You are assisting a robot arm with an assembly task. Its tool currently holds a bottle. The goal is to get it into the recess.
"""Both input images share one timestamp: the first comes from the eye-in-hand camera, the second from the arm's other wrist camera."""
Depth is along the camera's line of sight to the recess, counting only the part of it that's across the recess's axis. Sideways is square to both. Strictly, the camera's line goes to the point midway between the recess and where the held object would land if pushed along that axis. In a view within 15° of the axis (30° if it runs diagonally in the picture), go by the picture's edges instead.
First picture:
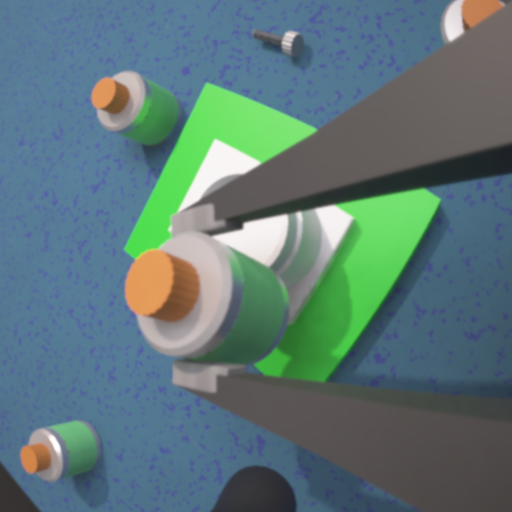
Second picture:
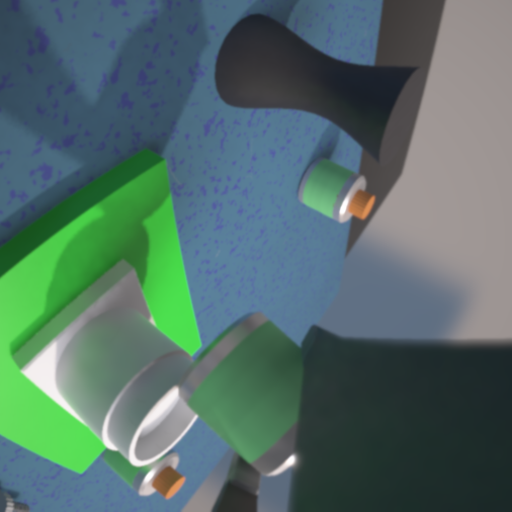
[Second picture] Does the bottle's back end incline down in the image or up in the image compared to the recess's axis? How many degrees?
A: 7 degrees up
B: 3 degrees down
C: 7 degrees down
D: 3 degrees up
C

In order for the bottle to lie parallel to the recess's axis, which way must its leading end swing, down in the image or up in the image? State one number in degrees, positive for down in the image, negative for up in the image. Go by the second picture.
+7

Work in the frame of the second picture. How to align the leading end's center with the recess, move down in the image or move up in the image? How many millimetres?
down, 30 mm

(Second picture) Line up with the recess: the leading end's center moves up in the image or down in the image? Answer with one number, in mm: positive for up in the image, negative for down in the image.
-30

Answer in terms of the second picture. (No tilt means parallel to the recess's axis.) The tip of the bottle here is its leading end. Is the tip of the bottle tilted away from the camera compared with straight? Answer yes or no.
no

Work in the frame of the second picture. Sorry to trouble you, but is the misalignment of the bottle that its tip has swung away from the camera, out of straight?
No
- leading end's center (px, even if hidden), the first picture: (245, 314)
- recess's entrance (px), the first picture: (234, 223)
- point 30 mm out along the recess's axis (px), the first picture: (193, 210)
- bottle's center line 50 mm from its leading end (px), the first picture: (153, 283)
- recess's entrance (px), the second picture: (172, 420)
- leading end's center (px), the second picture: (216, 351)
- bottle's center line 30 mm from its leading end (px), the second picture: (284, 413)
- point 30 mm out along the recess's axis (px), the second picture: (237, 470)
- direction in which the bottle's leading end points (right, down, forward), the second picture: [-0.75, -0.64, 0.18]
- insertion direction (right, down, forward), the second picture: [-0.84, -0.46, 0.28]
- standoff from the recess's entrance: 4 mm
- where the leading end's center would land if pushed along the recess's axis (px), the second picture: (207, 343)
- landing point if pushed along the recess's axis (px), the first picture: (250, 314)
